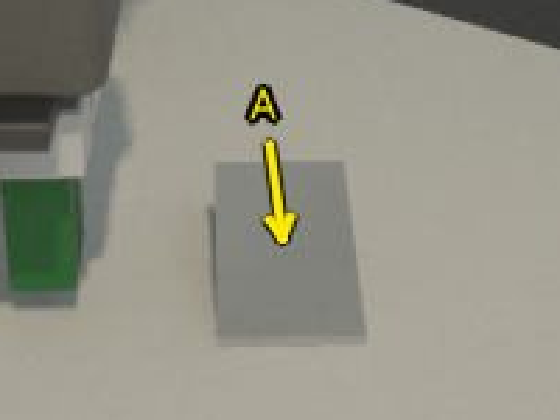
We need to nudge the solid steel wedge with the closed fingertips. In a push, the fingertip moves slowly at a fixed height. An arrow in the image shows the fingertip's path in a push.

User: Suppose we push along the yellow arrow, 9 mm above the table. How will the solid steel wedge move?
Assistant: It slides along with almost no turn.

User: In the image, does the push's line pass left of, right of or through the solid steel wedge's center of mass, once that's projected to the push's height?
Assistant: Through it

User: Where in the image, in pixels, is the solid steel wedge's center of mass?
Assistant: (282, 245)

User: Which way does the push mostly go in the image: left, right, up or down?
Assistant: down
